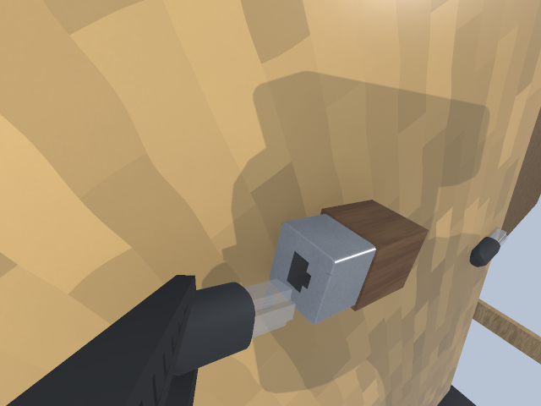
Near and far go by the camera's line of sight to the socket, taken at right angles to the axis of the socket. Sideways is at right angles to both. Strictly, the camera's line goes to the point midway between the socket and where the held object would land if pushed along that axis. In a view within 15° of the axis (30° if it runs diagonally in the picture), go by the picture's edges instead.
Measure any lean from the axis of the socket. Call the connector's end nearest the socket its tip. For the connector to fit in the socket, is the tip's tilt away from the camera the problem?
Yes

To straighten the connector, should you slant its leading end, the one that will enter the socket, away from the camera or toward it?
toward

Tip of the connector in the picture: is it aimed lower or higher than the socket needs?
lower

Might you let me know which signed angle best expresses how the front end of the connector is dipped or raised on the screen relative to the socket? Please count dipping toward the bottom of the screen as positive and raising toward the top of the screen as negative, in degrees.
+3.2°

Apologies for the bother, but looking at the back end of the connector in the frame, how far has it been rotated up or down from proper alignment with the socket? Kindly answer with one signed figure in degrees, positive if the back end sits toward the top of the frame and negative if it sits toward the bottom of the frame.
+3.2°

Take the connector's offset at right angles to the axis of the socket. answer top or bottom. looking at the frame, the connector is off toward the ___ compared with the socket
bottom

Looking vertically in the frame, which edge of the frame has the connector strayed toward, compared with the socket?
The bottom edge

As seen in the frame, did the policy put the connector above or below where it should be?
Below

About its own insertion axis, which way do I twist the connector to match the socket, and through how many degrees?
Clockwise, through 10.4 degrees.

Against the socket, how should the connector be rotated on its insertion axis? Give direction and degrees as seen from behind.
Clockwise 10.4°

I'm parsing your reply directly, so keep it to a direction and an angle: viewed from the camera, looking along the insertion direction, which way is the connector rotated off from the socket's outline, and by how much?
counterclockwise 10.4°
